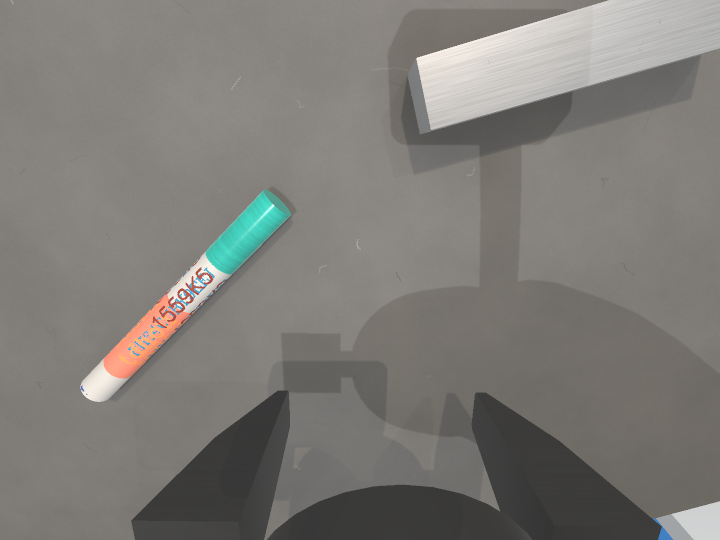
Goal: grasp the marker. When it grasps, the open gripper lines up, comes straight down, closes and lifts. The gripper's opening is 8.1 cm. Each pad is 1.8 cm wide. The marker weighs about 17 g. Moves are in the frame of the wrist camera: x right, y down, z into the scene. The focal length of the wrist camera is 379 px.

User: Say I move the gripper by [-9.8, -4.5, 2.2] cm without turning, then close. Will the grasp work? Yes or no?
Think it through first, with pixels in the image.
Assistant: Open fingertips: [101, 300] and [264, 302]
Their height above the table: 0.5 cm
Way in: clear.
The fingers overlap it by 1.1 cm from their tips.
Width at the pads: 4.1 cm
Once gripped, the pads press on it head-on.
Weight: about 17 g
Center of mass: [181, 302], 0.1 cm horizontally from the middle of where it's gripped
The pads can hold that.
Answer: Yes

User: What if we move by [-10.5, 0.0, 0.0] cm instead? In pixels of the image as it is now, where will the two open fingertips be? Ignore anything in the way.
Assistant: [50, 407] and [234, 409]

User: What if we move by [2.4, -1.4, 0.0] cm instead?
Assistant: [343, 376] and [527, 378]

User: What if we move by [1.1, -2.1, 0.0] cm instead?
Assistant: [314, 359] and [498, 361]

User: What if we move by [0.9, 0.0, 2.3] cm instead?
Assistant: [315, 390] and [477, 392]

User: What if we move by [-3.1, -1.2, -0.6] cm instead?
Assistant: [214, 383] and [404, 385]

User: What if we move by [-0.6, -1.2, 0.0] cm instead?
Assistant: [275, 379] and [459, 382]
